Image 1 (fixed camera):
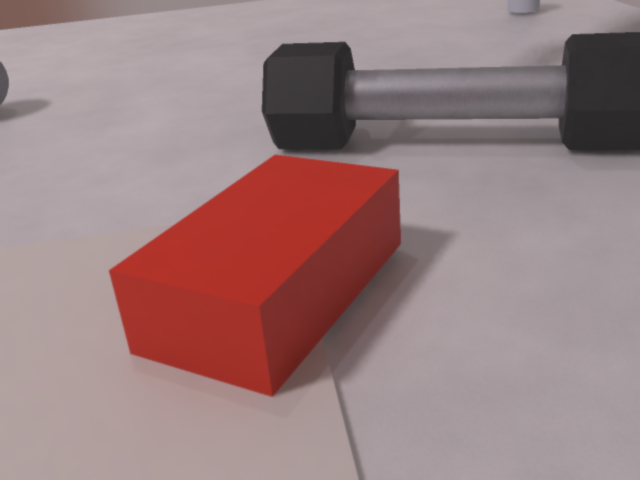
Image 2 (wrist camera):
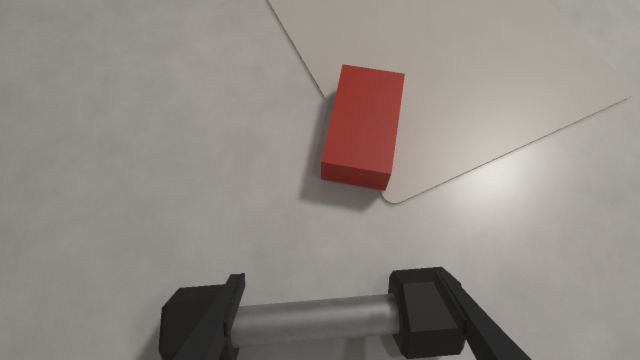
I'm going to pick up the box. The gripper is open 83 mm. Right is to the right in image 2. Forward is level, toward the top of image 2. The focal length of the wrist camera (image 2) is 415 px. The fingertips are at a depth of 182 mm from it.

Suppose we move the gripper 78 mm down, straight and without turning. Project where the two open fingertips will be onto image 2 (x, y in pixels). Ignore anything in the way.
(265, 306) and (402, 304)

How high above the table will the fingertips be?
32 mm

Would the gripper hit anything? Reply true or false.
true
